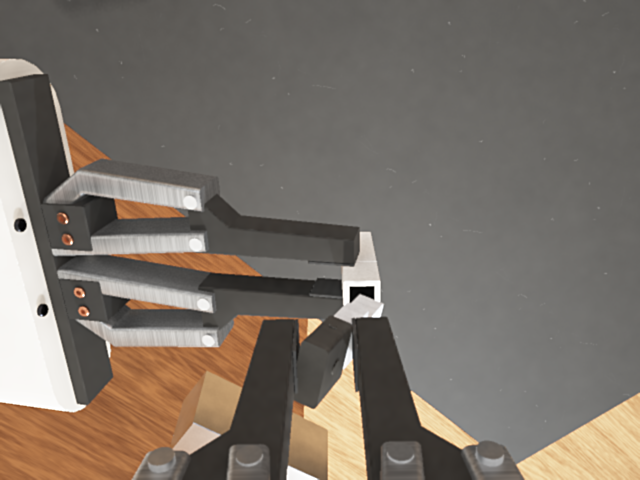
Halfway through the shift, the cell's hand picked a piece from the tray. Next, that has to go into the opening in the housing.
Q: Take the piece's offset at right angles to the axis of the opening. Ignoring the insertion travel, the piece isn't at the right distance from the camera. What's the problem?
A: It's too close to the camera.
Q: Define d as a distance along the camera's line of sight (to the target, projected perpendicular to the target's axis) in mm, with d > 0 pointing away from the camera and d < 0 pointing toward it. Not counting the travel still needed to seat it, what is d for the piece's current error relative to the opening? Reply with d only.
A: -0.6
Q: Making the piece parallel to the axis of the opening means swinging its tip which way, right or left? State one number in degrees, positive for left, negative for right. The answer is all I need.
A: +24
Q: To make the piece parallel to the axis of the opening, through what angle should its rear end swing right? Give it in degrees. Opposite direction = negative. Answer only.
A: +24
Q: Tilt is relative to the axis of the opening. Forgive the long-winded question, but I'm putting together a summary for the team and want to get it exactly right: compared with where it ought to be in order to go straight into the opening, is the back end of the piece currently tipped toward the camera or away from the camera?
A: Toward
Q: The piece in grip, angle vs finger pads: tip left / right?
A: right
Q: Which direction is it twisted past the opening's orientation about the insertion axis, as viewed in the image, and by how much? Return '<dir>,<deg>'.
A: clockwise,12
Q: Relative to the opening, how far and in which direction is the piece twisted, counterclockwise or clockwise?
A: It's twisted 12° clockwise.
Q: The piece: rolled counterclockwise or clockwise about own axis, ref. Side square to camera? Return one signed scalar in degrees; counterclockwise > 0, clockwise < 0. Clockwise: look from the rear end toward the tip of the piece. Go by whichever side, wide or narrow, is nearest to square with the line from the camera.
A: +25
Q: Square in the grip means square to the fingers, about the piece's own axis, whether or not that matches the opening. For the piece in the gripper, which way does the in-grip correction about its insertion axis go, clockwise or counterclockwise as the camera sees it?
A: counterclockwise
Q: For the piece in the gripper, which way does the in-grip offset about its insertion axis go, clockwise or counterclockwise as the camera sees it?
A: clockwise
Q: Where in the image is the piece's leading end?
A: (369, 309)
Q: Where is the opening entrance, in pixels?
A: (361, 297)
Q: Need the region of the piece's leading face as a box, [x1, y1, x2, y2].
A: [355, 293, 383, 324]
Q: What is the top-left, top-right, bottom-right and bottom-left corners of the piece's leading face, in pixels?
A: (360, 293), (383, 303), (378, 324), (355, 315)
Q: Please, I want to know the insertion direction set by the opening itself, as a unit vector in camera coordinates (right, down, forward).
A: [0.01, -0.40, 0.92]
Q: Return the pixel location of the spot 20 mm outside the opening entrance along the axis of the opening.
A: (366, 332)
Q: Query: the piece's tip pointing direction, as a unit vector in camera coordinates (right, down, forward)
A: [0.43, -0.29, 0.85]
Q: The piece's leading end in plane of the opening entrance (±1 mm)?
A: no
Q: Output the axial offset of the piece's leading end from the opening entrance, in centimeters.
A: 0.89
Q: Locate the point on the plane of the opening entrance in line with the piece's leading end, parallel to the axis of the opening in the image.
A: (367, 294)
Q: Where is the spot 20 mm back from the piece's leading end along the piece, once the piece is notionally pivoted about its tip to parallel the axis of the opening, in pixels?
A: (375, 348)
